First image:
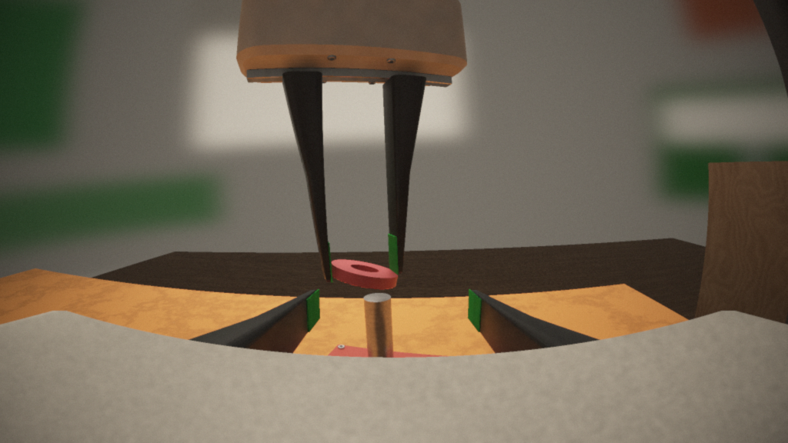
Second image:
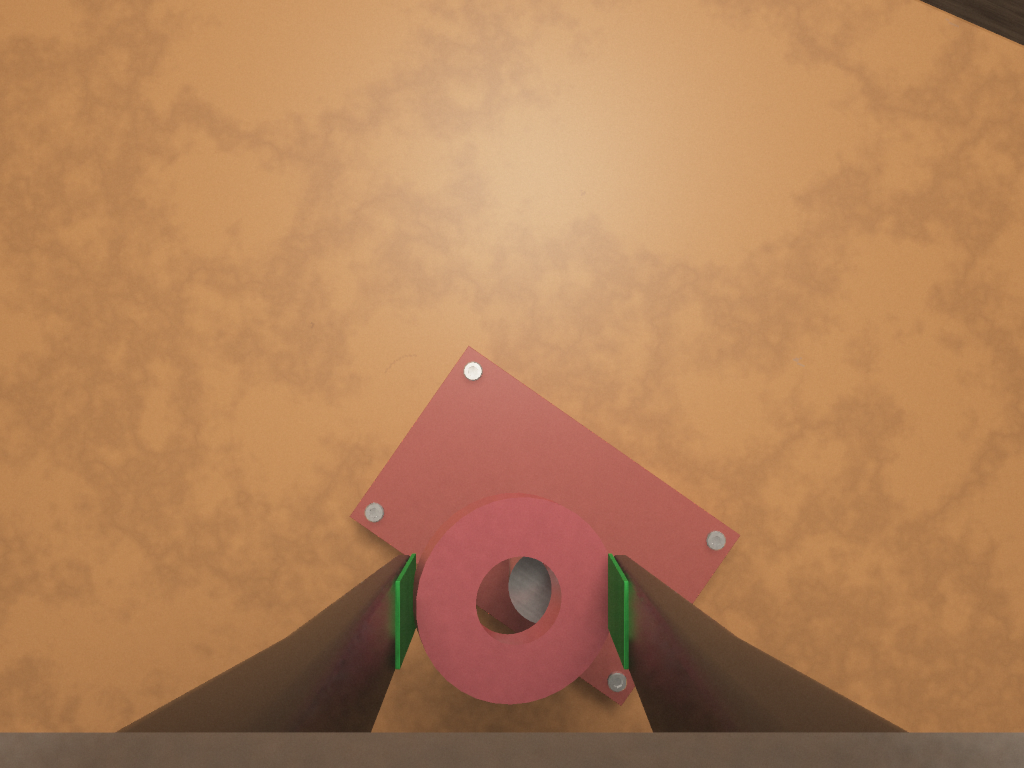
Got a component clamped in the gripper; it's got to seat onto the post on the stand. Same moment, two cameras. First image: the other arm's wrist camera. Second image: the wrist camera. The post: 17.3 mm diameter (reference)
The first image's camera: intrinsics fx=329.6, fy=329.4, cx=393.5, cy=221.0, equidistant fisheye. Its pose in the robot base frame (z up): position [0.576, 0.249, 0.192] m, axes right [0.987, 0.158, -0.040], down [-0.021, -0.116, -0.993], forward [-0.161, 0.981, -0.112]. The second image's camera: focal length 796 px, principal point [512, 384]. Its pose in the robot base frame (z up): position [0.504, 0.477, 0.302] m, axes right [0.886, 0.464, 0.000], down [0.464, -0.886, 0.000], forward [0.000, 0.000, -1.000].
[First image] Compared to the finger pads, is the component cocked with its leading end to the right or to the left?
Left

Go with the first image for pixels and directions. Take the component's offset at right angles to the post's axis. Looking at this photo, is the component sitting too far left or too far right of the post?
It's sitting too far left.

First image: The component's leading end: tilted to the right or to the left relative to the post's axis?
Left

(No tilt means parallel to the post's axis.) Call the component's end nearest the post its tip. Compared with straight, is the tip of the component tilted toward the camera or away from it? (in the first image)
The tip is tilted 3° toward the camera.

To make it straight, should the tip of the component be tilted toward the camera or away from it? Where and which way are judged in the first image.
The tip should be tilted 3° away from the camera.
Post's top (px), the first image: [377, 297]
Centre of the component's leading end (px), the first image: [362, 278]
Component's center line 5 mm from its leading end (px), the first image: [364, 271]
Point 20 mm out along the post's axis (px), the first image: [375, 266]
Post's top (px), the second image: [546, 586]
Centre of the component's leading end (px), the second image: [510, 591]
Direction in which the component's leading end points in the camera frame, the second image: [-0.25, -0.01, 0.97]
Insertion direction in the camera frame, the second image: [0.00, 0.00, 1.00]
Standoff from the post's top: 13 mm
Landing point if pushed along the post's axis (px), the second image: [511, 577]
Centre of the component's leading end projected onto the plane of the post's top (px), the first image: [364, 298]
